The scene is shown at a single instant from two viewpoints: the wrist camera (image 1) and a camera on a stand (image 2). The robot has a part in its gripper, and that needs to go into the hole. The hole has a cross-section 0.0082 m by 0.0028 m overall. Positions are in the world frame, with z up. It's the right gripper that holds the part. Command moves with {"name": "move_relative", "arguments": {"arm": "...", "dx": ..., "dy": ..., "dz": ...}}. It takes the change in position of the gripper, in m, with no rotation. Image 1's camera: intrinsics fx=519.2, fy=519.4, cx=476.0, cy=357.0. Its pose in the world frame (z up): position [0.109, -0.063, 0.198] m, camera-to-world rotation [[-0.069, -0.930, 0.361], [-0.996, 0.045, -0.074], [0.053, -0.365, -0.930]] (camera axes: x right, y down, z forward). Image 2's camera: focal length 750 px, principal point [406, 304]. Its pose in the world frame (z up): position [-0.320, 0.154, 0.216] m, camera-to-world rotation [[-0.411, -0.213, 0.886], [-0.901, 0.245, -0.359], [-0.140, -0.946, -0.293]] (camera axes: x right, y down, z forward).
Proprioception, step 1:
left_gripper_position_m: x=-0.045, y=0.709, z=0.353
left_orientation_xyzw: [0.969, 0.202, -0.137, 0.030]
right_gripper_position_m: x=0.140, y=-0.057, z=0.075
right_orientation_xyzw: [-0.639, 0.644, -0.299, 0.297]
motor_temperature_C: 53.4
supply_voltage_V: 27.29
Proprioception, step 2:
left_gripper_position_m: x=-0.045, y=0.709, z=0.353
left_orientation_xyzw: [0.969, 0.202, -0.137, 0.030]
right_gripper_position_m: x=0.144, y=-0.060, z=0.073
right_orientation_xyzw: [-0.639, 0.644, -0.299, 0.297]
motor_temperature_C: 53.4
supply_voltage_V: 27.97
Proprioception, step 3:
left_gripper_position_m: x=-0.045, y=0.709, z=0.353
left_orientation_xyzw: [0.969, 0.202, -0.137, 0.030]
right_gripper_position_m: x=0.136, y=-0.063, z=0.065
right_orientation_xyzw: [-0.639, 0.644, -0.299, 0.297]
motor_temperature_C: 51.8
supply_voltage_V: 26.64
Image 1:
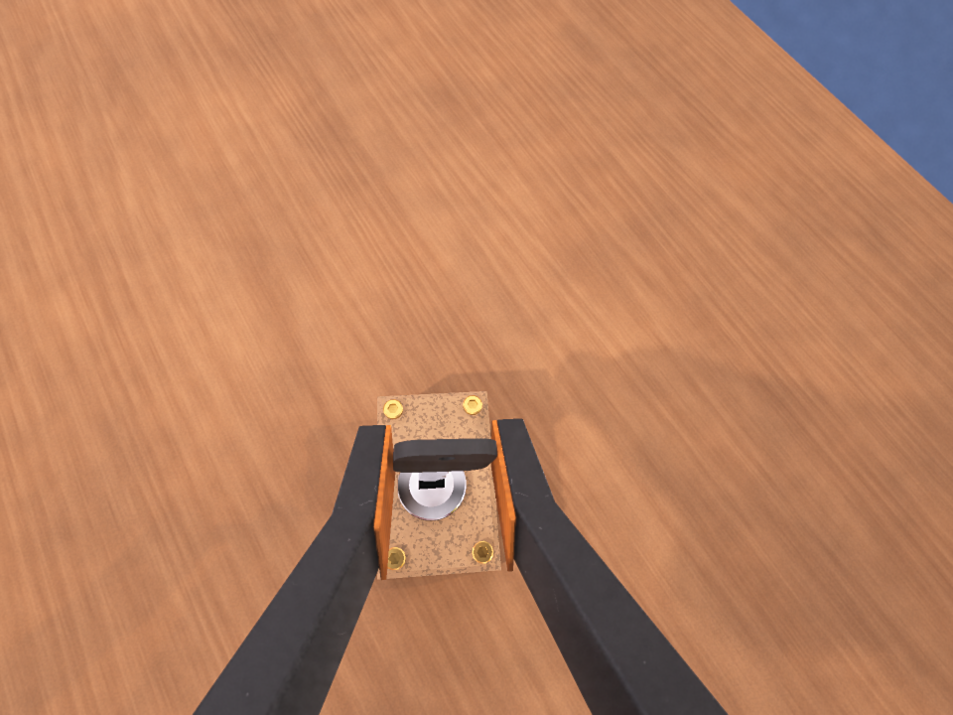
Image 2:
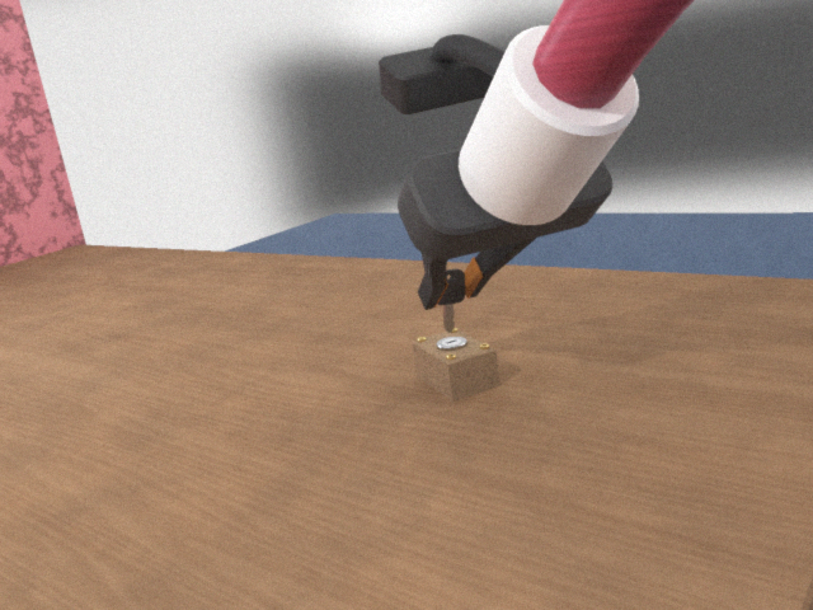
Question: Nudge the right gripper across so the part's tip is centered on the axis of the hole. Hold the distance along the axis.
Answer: {"name": "move_relative", "arguments": {"arm": "right", "dx": -0.001, "dy": 0.000, "dz": 0.000}}
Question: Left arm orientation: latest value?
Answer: [0.969, 0.202, -0.137, 0.030]
